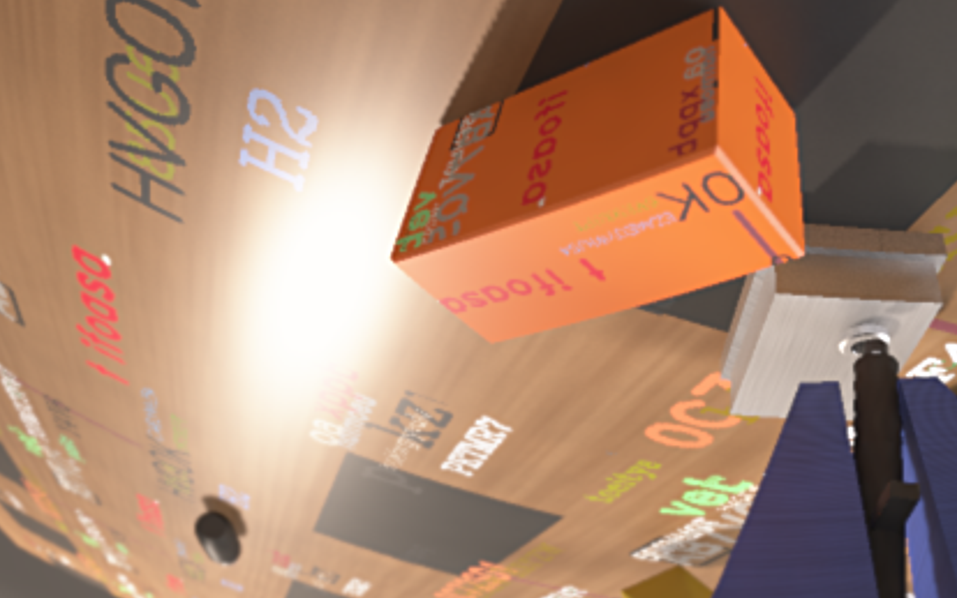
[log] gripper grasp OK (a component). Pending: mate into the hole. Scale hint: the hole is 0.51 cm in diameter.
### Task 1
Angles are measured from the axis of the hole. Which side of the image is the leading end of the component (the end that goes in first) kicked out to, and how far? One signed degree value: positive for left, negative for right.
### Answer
-4°
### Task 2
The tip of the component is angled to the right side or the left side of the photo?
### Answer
It is angled to the right side.
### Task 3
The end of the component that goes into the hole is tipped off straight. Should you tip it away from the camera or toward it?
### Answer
toward
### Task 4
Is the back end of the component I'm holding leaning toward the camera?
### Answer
Yes.
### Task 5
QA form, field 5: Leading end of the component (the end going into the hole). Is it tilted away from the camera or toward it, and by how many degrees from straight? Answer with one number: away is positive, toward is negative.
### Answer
16°
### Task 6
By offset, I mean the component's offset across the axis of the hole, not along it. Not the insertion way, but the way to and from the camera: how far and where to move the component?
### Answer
3 mm farther from the camera
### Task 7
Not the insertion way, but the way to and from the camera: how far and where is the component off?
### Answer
3 mm too close to the camera
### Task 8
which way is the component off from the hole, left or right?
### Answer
right
